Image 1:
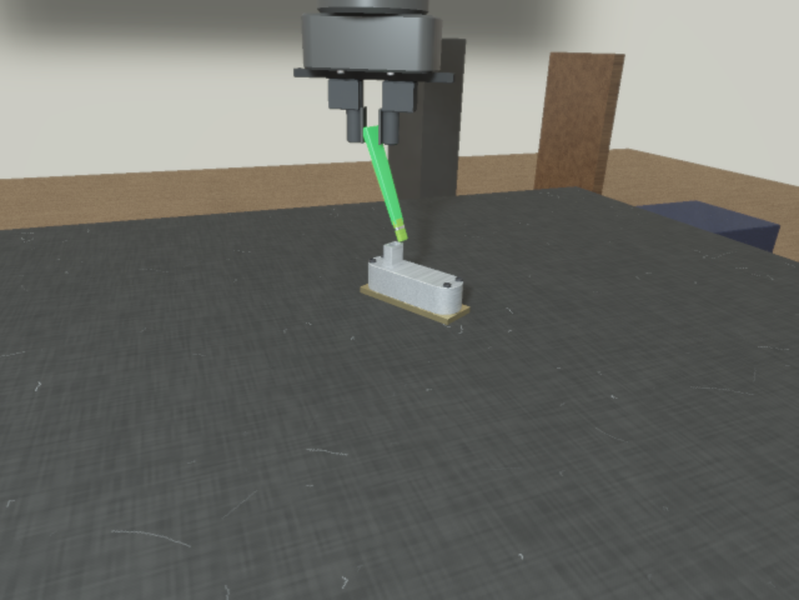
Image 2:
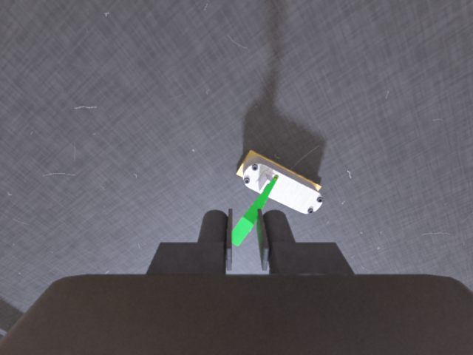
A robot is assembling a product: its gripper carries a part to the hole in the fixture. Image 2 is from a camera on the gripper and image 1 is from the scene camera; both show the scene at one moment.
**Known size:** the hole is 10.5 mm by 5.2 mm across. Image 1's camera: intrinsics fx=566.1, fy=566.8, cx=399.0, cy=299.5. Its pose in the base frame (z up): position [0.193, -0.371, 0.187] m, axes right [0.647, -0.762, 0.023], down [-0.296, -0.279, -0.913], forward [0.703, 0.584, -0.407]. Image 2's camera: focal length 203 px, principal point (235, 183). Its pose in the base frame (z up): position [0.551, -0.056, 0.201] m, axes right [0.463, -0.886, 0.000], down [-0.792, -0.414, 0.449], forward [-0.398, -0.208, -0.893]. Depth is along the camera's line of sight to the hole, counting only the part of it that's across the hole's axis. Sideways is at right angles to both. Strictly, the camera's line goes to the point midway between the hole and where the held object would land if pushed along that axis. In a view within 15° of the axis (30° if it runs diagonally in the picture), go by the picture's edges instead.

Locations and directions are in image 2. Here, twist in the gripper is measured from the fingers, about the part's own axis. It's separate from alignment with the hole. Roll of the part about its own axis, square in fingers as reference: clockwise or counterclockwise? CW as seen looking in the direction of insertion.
Clockwise
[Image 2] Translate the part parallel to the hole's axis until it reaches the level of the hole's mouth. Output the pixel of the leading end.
(274, 178)
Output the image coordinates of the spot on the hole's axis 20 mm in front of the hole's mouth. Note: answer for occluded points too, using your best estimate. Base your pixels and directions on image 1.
(394, 217)
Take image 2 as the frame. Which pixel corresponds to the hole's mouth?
(267, 188)
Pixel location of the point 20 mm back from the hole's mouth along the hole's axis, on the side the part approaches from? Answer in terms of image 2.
(271, 201)
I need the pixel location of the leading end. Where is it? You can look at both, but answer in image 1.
(403, 240)
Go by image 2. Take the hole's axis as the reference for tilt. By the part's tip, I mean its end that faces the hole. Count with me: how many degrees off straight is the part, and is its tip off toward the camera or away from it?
16 degrees, away from the camera.
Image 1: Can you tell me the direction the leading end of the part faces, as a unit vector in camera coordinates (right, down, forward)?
[0.28, 0.94, 0.17]
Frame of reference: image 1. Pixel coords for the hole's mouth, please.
(393, 244)
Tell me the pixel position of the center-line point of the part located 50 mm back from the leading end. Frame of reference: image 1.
(383, 174)
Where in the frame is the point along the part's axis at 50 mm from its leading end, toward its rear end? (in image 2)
(259, 202)
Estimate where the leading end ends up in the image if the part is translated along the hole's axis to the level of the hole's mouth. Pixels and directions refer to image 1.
(403, 241)
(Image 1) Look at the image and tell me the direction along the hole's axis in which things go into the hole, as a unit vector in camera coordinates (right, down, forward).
[-0.02, 0.91, 0.41]
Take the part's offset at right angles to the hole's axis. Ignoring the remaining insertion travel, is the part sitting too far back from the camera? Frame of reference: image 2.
No.
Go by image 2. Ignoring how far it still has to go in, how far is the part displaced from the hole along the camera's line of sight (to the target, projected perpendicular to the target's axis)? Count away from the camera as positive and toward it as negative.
-6.4 mm
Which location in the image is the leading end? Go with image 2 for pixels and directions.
(274, 179)
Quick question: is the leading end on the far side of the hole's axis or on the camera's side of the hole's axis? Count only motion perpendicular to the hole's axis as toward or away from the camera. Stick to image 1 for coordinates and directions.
Far side
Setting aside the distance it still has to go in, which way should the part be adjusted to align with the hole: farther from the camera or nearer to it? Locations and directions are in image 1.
Nearer
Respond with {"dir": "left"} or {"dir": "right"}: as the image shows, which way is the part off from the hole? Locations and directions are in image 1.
{"dir": "right"}
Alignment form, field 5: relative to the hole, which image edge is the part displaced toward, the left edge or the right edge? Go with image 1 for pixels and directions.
Right edge
